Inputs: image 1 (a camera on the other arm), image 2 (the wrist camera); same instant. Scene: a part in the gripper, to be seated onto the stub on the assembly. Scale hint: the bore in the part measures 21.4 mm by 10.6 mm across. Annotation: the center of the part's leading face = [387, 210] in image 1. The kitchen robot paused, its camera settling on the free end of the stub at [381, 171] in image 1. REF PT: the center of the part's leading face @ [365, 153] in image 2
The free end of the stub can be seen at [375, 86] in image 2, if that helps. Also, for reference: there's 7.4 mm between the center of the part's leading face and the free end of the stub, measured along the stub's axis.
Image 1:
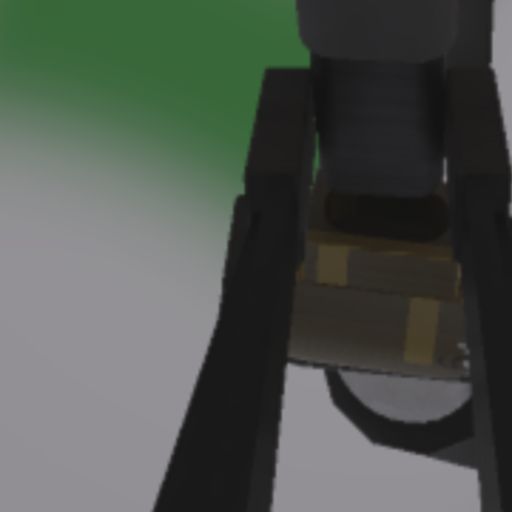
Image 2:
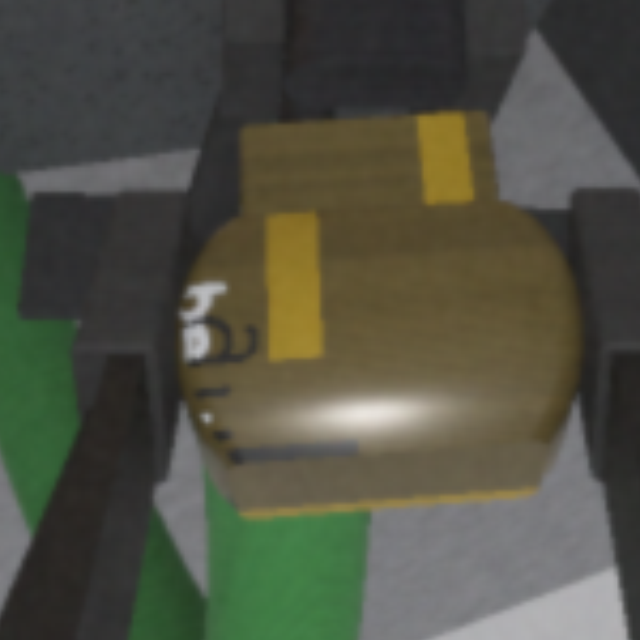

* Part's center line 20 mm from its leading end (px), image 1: [380, 281]
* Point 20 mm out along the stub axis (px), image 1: [383, 246]
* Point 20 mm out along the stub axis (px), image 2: [374, 250]
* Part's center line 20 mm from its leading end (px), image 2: [378, 327]
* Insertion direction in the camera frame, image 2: [-0.01, -0.79, 0.62]
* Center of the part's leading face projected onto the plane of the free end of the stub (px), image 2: [366, 95]
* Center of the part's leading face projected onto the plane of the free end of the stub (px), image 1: [386, 182]
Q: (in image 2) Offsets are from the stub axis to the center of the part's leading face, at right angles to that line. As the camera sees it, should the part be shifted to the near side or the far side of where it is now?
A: the near side
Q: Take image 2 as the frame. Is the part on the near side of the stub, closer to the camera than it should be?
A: No
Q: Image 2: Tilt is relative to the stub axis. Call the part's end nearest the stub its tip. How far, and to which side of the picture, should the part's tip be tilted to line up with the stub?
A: 4° to the right
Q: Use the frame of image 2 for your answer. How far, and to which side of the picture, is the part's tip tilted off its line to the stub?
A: 4° to the left
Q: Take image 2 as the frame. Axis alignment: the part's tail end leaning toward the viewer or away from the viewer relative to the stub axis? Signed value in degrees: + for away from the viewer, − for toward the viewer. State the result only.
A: 0
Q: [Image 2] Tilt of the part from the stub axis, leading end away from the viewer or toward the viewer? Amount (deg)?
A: 0°
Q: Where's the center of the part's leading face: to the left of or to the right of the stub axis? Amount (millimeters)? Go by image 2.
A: 1 mm left
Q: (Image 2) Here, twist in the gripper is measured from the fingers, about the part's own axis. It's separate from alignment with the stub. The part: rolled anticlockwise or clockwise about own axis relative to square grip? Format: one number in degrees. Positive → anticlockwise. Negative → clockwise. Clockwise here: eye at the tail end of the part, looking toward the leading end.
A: 0
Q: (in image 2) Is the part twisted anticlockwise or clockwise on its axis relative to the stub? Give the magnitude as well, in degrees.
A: 1° anticlockwise
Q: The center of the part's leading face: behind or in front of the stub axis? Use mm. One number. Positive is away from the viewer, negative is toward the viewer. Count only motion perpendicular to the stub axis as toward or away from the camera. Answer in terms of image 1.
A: -2
